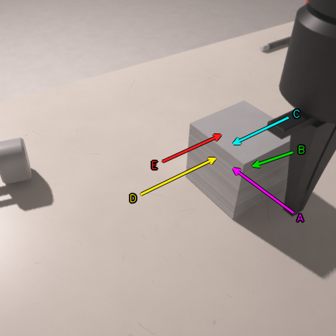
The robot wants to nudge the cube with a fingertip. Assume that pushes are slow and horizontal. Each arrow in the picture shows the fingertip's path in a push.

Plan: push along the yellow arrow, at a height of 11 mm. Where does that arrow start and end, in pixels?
From (141, 194) to (214, 158)

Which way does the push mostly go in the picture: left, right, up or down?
right

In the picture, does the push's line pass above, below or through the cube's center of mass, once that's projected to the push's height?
Above it

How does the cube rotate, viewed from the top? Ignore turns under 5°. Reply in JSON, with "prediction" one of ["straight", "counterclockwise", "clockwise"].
{"prediction": "clockwise"}
